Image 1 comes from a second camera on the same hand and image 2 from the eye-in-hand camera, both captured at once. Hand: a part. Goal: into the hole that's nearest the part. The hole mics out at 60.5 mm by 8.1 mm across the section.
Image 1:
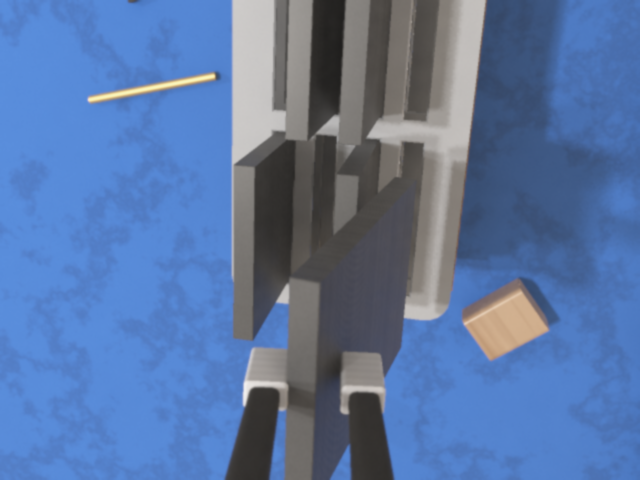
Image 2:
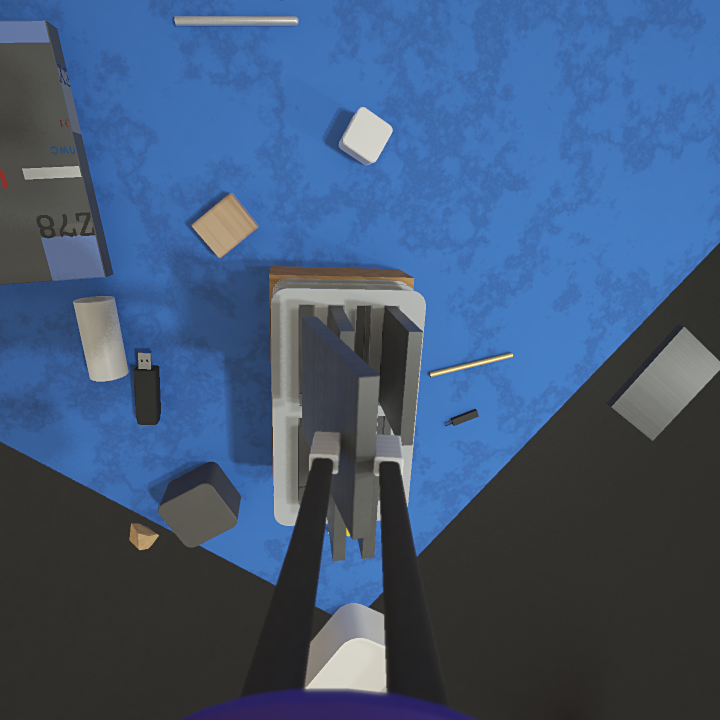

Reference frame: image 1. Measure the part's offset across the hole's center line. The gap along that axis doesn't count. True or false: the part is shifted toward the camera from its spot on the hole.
False
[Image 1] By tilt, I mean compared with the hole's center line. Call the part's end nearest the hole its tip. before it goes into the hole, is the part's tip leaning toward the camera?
yes
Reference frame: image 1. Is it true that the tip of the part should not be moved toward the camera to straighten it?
Yes
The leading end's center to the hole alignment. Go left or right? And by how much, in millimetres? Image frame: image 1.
1 mm left
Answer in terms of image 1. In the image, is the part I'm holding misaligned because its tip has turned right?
Yes
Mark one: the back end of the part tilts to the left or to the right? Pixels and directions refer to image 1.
left
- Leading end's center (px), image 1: (398, 265)
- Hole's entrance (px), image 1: (405, 222)
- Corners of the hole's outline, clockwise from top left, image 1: (401, 141), (424, 143), (409, 297), (388, 294)
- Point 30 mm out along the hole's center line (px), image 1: (399, 249)
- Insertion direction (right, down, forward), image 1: [0.18, -0.33, 0.93]
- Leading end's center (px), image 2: (308, 375)
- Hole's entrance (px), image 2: (306, 357)
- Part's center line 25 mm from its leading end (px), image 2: (320, 394)
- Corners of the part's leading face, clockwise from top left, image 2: (301, 316), (316, 316), (314, 429), (301, 430)
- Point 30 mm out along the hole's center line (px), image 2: (309, 376)
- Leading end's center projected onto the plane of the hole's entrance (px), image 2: (305, 352)
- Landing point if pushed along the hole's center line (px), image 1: (406, 230)
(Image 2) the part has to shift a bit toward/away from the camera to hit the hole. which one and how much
away, 3 mm
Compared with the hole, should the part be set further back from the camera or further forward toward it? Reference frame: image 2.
Further back
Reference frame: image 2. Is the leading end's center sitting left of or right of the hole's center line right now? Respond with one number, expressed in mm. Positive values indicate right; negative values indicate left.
0
